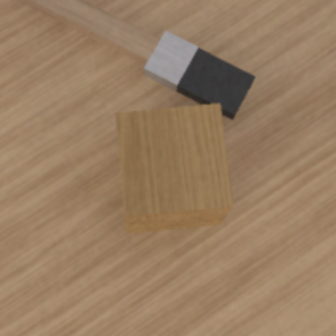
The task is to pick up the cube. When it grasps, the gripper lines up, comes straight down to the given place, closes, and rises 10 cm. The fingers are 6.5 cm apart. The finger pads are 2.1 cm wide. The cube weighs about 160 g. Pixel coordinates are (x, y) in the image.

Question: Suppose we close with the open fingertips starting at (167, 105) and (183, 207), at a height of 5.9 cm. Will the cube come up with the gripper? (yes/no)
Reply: no
